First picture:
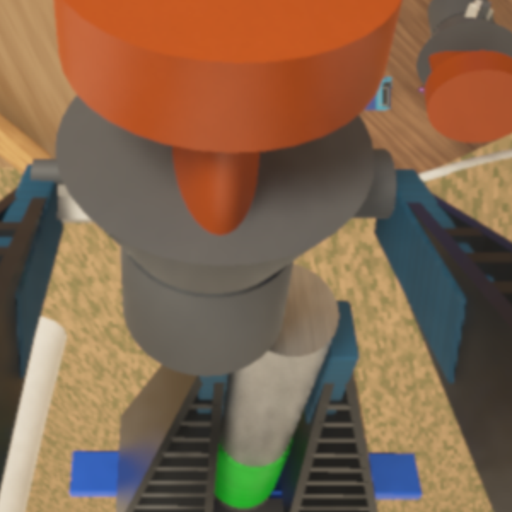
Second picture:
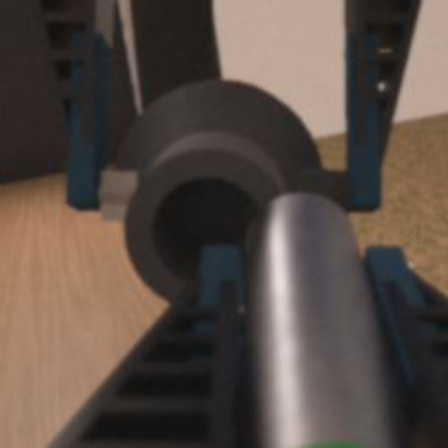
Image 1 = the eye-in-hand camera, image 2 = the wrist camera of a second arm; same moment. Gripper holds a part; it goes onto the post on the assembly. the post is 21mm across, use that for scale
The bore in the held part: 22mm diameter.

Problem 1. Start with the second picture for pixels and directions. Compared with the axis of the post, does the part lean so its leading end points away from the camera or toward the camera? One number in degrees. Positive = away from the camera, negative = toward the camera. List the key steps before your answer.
Leading end at (208, 232)
50 mm back along its center line: (219, 182)
If it were straight, that would be at (221, 152)
The difference has a component of 28.6 px away from the camera
At about 3.71 px/mm, that's 28.6 / 3.71 = 7.7 mm
Its rear end leans asin(7.7 / 50) = 9° that way, so its leading end points toward the camera
=> -9
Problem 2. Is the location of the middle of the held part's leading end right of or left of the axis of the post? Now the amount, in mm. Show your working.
Leading end at (208, 232), post at (301, 244)
Gap along the axis ≈ 3.4 mm
Pushed straight on, it lands at (207, 239)
Its miss has a component of 94.2 px left
Scale that way ≈ 5.27 px/mm
Offset = 94.2 / 5.27 = 17.9 mm
=> Left, 17.9 mm
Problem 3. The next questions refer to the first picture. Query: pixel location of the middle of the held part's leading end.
(203, 302)
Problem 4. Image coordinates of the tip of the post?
(287, 307)
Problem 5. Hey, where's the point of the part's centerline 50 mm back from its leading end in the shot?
(215, 117)
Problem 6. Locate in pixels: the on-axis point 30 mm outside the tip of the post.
(310, 230)
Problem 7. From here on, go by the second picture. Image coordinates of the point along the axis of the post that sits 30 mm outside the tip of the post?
(295, 188)
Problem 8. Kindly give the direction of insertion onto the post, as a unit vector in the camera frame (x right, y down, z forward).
[-0.02, 0.32, -0.95]
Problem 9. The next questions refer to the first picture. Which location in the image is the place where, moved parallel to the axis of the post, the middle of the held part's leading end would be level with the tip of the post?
(202, 310)
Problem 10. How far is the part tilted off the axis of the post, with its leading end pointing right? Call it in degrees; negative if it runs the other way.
3
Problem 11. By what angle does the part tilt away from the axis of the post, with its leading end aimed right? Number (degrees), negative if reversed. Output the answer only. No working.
3
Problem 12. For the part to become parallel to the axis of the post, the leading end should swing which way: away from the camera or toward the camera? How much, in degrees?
Away, 8°
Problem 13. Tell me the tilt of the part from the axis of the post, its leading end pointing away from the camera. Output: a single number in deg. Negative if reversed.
-8
